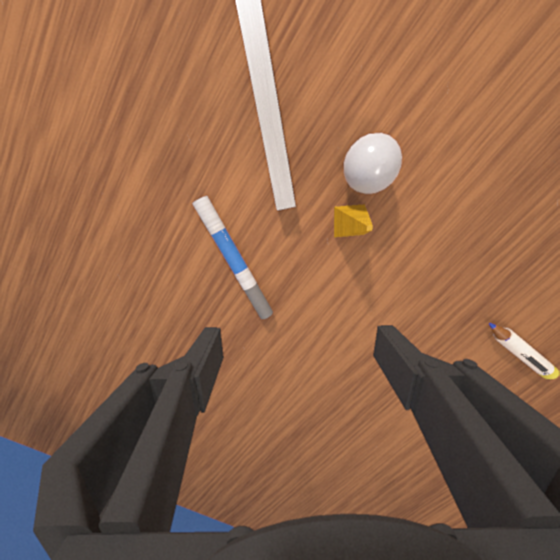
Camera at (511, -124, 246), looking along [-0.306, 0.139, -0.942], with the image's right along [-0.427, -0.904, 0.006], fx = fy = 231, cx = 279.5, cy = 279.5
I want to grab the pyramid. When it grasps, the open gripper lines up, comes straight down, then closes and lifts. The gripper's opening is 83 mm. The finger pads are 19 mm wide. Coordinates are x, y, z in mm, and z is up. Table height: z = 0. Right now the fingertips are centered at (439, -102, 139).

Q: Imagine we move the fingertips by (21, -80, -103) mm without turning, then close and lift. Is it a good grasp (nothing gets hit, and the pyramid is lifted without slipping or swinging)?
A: Yes.

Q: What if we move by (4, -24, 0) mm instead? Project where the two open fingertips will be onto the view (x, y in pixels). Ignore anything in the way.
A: (257, 320) and (415, 318)

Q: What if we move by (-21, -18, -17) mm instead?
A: (269, 341) and (401, 339)

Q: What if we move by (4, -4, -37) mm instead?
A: (237, 304) and (358, 302)

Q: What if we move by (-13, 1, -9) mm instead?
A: (235, 351) and (373, 349)

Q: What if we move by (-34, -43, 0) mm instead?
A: (319, 360) and (466, 359)

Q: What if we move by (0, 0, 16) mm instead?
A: (214, 362) and (387, 360)

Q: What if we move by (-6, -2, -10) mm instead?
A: (234, 340) and (374, 338)
